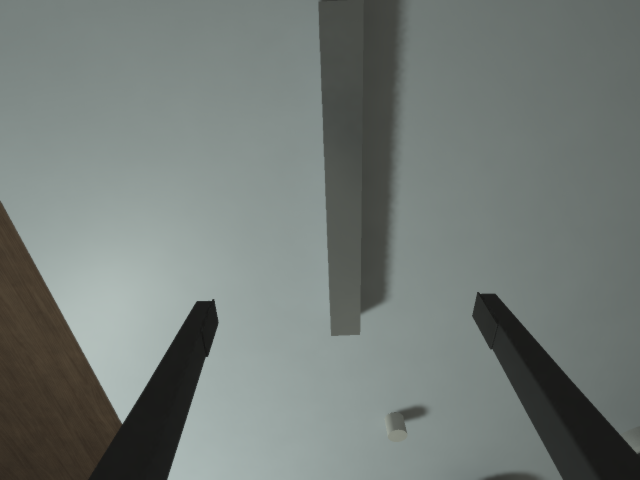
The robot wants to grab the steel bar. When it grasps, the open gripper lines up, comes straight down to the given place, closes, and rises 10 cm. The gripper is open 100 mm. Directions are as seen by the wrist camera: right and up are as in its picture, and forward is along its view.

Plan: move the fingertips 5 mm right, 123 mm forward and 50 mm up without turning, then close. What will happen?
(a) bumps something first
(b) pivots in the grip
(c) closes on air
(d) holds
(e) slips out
d
